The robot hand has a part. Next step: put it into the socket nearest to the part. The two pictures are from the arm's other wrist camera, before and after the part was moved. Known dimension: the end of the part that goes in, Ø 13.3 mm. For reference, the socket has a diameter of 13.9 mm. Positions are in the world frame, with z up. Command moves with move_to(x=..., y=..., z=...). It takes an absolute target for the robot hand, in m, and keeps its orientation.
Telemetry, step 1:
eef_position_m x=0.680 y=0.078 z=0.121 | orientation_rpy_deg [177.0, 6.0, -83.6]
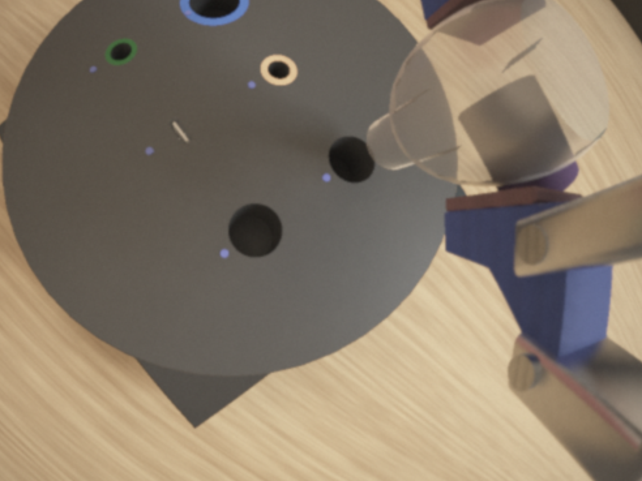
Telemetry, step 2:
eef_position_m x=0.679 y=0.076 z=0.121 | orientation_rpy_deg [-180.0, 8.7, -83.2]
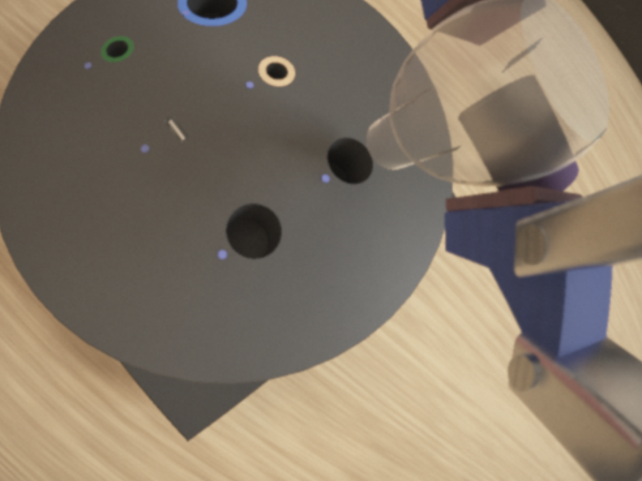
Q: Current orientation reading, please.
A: [-180.0, 8.7, -83.2]
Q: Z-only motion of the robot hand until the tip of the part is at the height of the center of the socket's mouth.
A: move_to(x=0.679, y=0.076, z=0.109)
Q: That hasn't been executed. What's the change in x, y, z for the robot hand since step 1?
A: x=-0.001 y=-0.002 z=0.000
